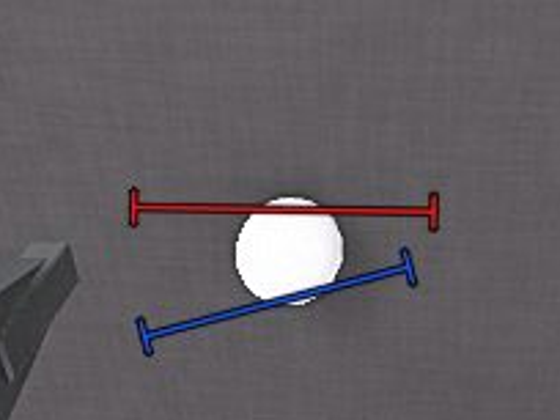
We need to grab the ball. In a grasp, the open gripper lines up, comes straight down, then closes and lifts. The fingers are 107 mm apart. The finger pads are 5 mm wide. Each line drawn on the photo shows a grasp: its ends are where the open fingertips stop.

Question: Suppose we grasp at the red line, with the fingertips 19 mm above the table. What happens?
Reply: It slips out as the fingers close.
